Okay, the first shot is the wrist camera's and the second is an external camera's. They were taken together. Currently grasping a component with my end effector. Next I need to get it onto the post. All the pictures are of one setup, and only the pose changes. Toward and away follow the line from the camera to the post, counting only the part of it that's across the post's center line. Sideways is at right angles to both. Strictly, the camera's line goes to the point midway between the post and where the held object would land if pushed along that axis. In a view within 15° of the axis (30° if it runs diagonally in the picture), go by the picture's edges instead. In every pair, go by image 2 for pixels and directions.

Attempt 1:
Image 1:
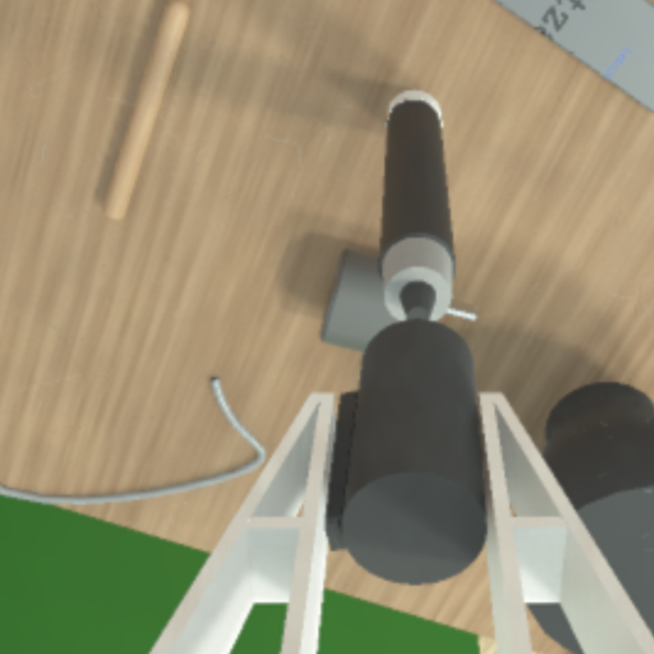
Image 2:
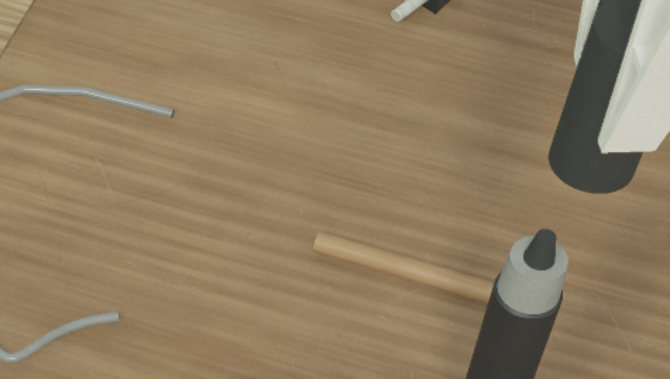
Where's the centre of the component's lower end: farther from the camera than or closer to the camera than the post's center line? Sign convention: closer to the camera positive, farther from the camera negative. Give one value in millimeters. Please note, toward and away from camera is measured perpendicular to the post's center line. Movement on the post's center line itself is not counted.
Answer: -2
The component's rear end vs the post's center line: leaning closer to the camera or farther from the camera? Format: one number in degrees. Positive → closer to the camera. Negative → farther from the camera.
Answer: -2
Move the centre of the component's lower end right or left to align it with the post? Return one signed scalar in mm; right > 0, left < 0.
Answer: -4
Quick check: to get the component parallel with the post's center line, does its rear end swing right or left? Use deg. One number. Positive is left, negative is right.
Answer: 1
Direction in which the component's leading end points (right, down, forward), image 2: [0.00, 0.60, 0.80]

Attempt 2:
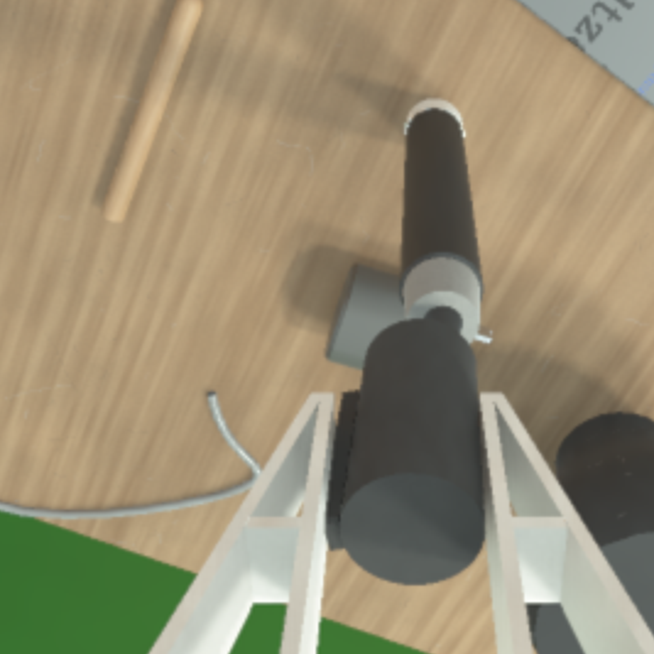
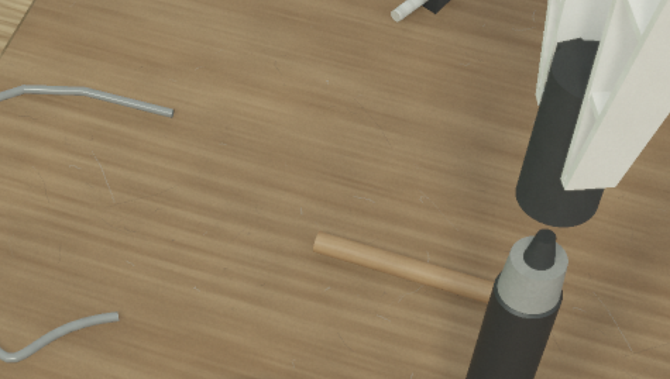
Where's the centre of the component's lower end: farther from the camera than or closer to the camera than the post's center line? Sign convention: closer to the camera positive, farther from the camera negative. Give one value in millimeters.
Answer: -4
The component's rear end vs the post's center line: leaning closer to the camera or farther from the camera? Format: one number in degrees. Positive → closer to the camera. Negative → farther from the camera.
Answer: -1
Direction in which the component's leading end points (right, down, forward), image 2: [0.01, 0.60, 0.80]

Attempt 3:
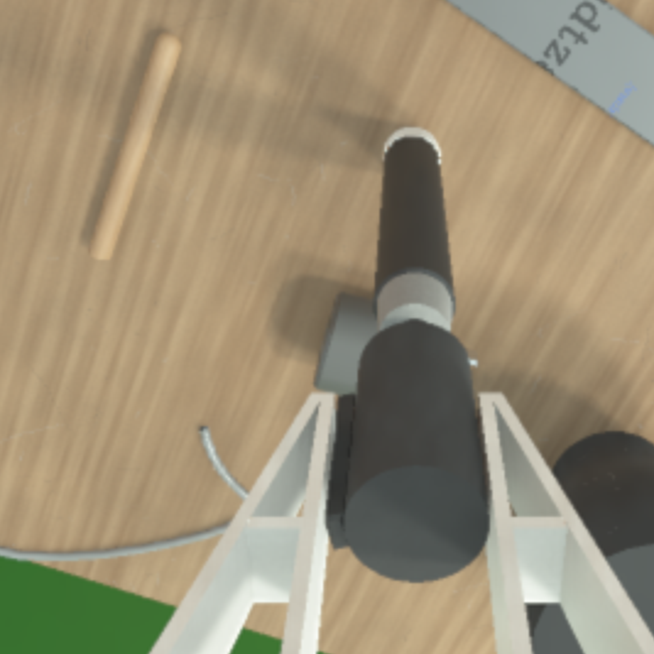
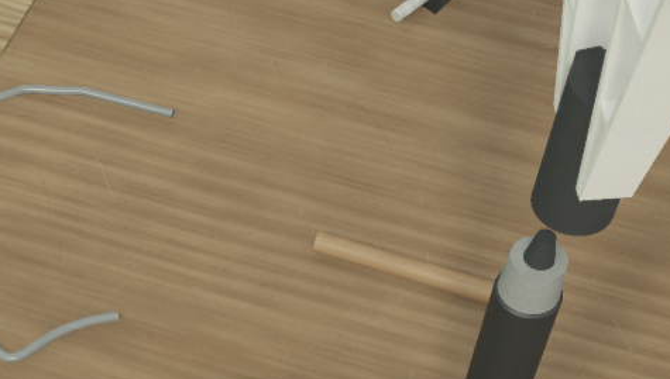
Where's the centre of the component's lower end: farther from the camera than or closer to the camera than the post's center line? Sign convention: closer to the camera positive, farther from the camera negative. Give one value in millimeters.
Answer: -2
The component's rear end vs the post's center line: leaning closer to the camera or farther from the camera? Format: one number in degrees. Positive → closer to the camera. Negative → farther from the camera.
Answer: 0
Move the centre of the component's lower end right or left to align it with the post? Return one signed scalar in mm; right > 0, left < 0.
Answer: -3
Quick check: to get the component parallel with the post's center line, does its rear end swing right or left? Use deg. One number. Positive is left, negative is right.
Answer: 0
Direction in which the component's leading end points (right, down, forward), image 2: [0.02, 0.58, 0.81]

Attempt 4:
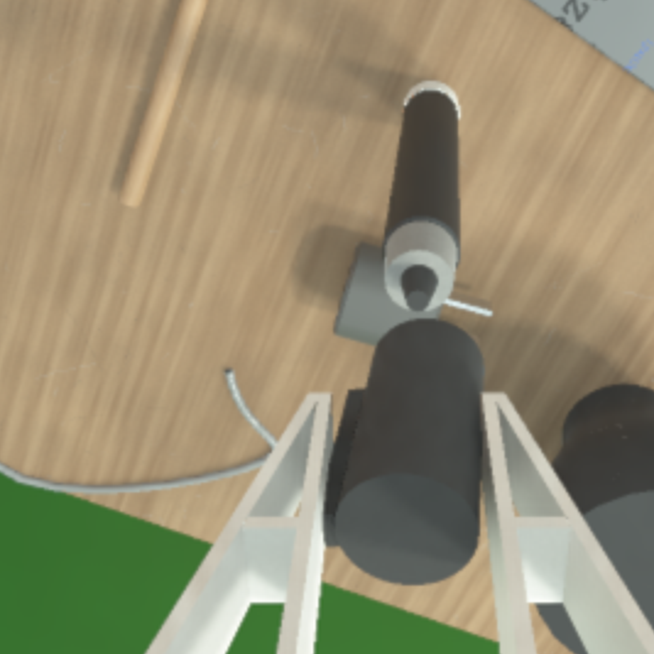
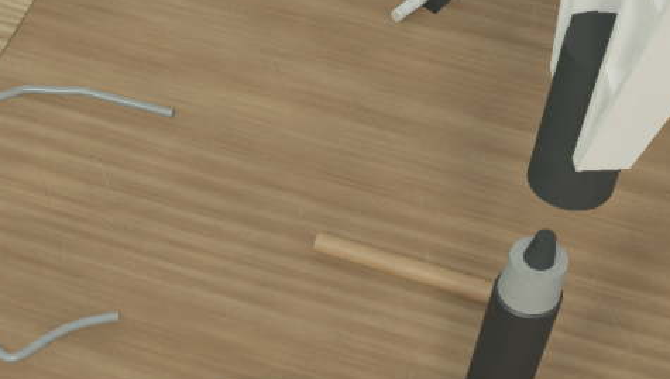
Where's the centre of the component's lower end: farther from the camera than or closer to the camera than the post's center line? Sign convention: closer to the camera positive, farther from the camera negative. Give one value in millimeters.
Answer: 2
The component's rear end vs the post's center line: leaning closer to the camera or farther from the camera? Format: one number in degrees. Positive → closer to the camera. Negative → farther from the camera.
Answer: -3
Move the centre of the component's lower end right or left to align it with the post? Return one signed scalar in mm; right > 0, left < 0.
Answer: -1
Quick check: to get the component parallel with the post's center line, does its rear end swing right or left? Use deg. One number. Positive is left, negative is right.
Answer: -1
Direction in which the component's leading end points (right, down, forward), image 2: [0.02, 0.62, 0.78]

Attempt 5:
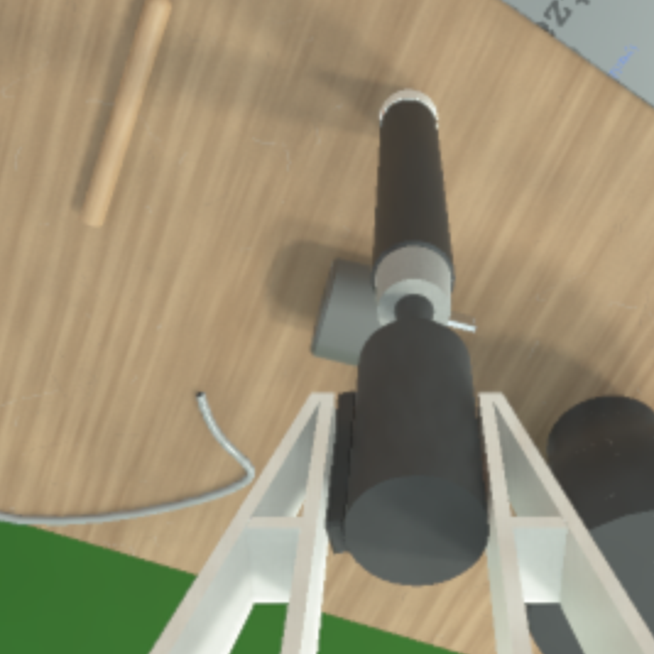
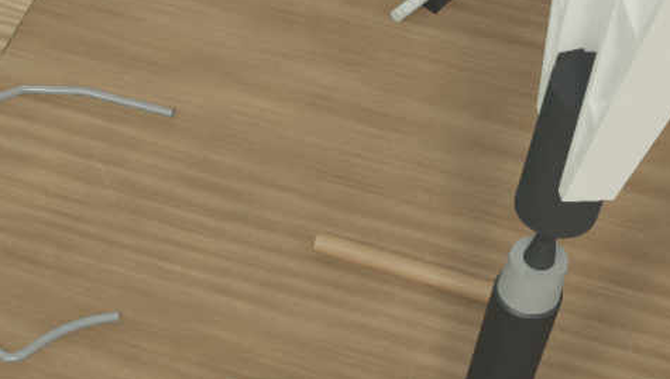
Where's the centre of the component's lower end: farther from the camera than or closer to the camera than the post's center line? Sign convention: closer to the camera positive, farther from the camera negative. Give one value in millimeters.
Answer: 0
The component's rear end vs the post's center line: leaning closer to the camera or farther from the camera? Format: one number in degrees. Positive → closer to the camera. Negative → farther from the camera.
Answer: 0
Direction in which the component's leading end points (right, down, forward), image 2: [0.02, 0.59, 0.81]
